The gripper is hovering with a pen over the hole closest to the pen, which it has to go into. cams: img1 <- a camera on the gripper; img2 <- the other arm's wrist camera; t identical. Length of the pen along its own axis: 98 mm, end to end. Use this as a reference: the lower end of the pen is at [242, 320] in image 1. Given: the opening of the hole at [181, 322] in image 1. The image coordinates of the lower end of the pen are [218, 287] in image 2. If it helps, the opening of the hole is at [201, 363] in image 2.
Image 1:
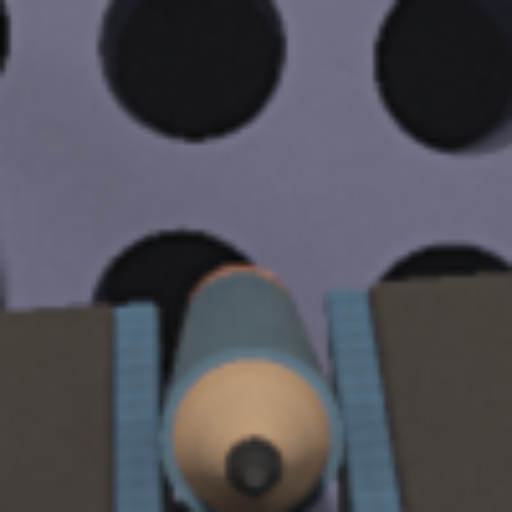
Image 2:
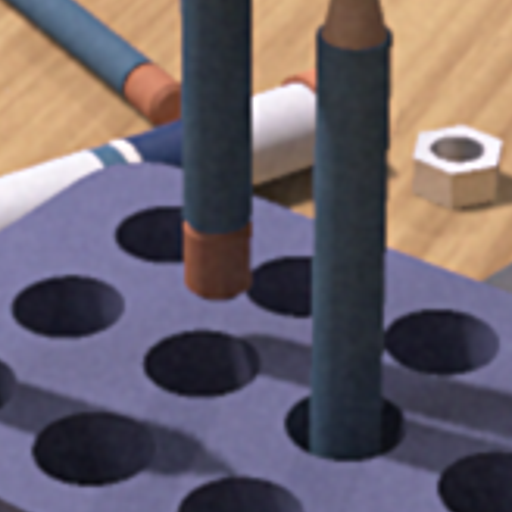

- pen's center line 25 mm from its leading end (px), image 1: [244, 344]
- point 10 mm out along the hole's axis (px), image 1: [179, 331]
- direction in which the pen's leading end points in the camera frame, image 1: [-0.07, -0.13, 0.99]
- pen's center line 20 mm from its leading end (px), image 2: [217, 137]
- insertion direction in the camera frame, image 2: [0.02, 0.88, 0.48]
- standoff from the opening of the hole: 8 mm
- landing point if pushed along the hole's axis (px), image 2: [218, 343]
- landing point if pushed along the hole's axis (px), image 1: [241, 313]

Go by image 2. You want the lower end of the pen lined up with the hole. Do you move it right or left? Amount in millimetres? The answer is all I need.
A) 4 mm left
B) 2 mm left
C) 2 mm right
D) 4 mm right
B

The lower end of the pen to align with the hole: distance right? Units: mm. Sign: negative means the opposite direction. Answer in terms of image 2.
-2

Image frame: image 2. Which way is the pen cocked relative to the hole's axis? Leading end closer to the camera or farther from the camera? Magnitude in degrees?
0°

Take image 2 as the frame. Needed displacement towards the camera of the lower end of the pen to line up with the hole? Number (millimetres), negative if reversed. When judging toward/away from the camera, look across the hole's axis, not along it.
+4

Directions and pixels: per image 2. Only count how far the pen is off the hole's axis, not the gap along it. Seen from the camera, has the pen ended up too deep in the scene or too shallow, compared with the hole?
Too deep

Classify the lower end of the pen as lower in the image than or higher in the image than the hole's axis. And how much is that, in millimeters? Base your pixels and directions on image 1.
1 mm higher
